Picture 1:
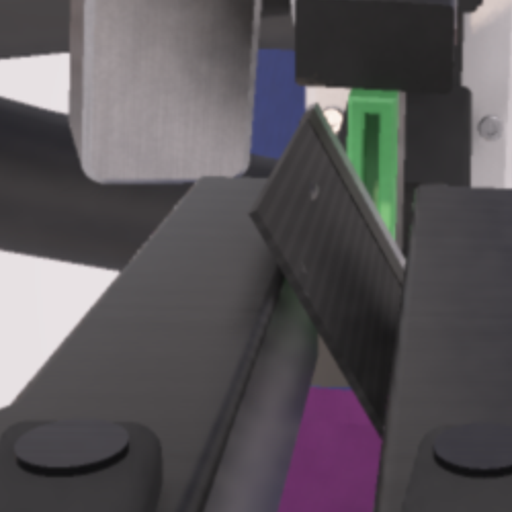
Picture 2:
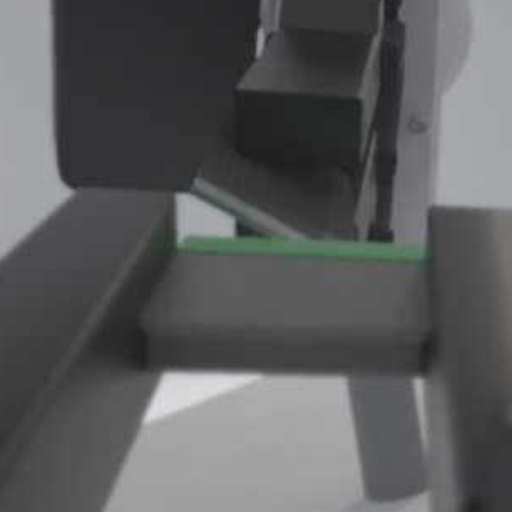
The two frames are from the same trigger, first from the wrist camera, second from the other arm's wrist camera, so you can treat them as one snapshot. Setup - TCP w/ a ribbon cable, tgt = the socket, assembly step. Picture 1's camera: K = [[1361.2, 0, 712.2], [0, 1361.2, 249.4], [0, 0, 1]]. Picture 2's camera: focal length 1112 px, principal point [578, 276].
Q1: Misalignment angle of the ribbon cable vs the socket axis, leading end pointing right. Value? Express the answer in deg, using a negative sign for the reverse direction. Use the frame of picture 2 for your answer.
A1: 3
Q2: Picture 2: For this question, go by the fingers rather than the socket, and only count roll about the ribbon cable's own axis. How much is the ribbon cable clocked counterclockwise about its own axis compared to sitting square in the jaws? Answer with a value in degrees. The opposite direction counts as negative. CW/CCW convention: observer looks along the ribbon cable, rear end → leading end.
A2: 29
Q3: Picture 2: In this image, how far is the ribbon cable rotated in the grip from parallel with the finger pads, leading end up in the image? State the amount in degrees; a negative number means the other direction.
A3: 1
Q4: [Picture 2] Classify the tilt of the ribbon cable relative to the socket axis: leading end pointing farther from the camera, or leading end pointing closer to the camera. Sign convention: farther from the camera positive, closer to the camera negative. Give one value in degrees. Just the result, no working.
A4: -2
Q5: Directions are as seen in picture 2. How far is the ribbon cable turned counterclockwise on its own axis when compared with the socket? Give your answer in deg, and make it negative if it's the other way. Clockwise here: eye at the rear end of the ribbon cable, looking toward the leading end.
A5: 29
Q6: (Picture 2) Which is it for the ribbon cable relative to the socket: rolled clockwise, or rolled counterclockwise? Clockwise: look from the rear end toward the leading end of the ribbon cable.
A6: Counterclockwise
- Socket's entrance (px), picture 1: [370, 212]
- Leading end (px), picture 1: [364, 196]
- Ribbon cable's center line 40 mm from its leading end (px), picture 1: [337, 315]
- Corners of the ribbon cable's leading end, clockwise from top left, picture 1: [308, 106], [317, 101], [417, 282], [408, 286]
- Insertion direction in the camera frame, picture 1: [-0.17, -0.30, 0.94]
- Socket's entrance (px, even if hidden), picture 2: [306, 260]
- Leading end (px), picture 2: [277, 237]
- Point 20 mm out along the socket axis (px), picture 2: [318, 204]
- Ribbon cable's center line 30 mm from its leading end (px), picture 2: [286, 171]
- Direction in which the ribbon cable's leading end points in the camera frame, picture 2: [0.21, 0.33, -0.92]
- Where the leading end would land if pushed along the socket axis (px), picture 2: [271, 257]
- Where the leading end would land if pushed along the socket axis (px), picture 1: [368, 179]
